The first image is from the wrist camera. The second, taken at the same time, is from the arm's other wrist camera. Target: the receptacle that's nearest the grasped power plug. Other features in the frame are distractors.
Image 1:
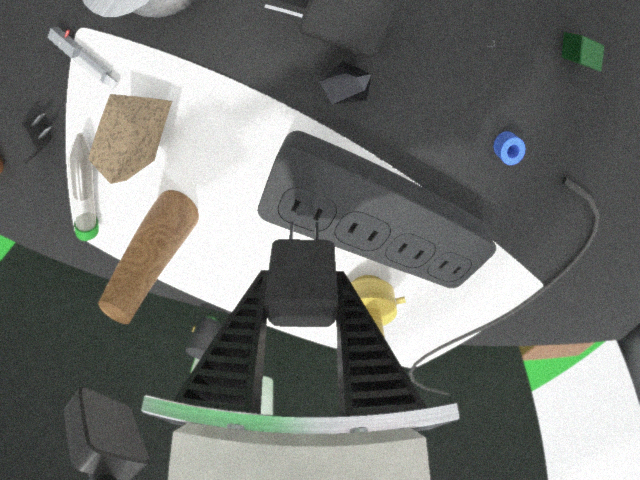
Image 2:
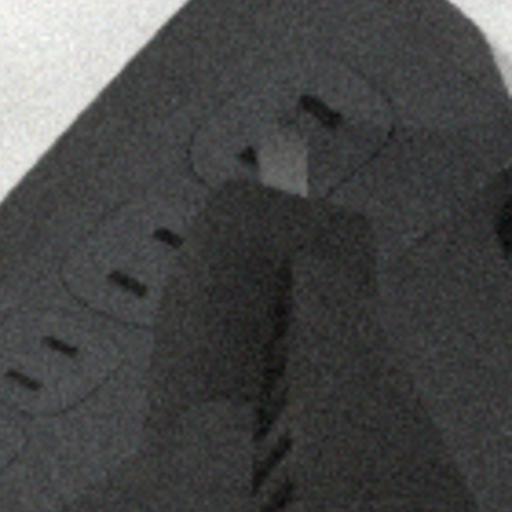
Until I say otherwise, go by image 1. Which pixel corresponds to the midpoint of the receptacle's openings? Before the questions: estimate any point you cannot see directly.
(306, 210)
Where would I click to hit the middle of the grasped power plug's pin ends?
(304, 225)
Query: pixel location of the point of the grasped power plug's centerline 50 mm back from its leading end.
(301, 311)
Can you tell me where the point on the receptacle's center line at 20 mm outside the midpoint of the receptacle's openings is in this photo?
(302, 235)
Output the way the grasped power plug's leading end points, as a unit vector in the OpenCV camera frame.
[-0.01, -0.72, 0.70]
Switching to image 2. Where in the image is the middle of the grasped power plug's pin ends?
(266, 161)
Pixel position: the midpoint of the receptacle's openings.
(290, 139)
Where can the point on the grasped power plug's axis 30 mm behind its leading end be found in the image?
(259, 330)
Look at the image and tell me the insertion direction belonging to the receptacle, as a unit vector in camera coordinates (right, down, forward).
[-0.10, -0.68, 0.73]
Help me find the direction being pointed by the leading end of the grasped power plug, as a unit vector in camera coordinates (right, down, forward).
[-0.01, -0.72, 0.70]
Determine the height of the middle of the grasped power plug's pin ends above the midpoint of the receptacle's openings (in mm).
7.4 mm
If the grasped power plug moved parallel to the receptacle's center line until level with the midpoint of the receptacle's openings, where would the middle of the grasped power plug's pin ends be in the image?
(264, 129)
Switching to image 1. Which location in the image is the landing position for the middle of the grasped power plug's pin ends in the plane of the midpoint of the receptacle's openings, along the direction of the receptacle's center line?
(305, 217)
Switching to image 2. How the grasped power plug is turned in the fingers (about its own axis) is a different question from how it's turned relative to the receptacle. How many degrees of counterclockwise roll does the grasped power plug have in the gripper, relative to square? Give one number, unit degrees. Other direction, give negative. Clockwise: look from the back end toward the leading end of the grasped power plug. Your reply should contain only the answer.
0.0
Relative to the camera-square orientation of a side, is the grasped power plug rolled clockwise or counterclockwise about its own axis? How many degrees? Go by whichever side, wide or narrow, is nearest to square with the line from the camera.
Clockwise, 18.9 degrees
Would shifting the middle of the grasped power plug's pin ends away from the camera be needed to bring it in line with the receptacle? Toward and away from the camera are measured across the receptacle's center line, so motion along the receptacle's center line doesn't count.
Yes
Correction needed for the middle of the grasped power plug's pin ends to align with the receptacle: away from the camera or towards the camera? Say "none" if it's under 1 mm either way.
Away
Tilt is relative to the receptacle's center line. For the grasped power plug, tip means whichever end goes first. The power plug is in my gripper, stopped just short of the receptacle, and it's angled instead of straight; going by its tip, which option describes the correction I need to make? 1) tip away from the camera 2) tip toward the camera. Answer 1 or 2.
1
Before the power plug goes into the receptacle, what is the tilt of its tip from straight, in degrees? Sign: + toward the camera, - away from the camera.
+2.4°
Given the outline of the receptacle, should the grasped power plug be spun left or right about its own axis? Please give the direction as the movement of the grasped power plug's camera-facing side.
Right
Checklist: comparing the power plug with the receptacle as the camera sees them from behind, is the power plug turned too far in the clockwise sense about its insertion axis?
No
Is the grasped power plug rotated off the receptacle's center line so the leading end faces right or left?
Right
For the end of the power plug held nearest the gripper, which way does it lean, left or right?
left
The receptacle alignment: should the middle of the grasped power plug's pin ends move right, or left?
Right
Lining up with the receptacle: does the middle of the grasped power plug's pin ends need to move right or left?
Right
